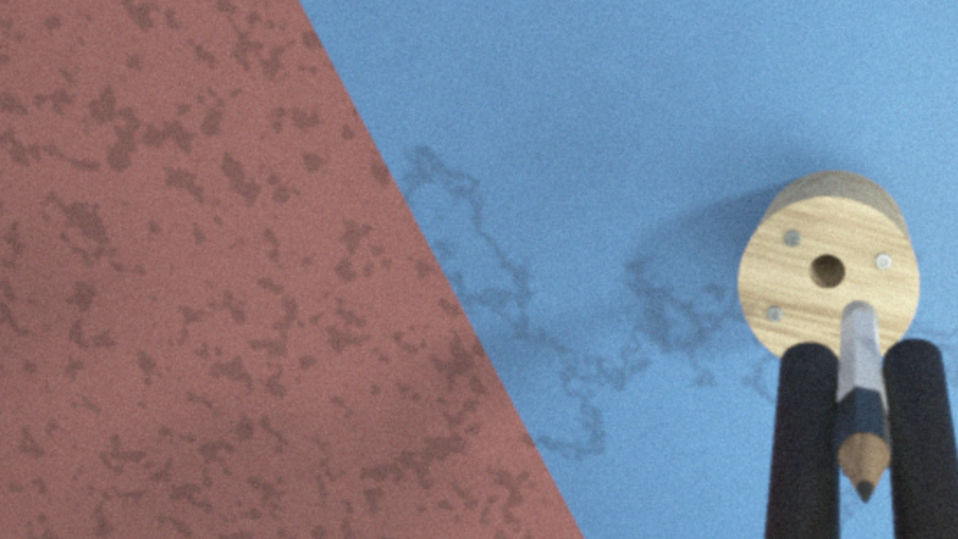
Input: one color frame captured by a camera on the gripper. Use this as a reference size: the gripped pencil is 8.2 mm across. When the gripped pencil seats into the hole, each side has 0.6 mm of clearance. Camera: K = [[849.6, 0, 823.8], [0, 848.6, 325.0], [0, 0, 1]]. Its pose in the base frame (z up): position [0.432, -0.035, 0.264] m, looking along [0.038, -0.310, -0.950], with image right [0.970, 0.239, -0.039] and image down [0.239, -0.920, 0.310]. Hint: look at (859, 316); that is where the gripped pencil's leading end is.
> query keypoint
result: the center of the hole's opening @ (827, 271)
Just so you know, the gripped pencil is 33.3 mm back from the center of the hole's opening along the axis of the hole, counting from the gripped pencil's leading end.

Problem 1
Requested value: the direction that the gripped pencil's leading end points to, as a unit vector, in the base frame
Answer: [0.00, -0.04, -1.00]
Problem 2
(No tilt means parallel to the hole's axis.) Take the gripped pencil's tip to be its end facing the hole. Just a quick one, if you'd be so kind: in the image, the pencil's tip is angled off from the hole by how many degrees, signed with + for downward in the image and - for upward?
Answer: +2°
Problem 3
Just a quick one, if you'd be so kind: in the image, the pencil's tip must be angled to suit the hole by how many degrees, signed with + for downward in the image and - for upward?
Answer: -2°
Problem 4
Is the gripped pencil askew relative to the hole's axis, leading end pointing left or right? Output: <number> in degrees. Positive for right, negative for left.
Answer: 0
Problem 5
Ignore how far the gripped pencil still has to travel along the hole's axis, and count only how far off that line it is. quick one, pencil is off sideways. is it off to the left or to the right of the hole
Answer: to the right
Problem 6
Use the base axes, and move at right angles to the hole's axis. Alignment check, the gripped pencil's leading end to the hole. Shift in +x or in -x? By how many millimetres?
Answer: 8.4 mm -x
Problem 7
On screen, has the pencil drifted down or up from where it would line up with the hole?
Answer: Down
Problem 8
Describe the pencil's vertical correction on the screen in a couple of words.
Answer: Move it up
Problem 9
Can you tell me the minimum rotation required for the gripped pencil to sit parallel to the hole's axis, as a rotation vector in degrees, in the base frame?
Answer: [2, 0, 0]
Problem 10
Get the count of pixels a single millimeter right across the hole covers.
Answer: 3.9
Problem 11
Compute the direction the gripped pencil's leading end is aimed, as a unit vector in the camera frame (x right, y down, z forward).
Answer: [0.03, -0.27, 0.96]
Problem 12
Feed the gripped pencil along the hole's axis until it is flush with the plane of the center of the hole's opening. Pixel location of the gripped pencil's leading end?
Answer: (859, 278)
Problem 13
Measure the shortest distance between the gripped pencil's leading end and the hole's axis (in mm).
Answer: 8.5
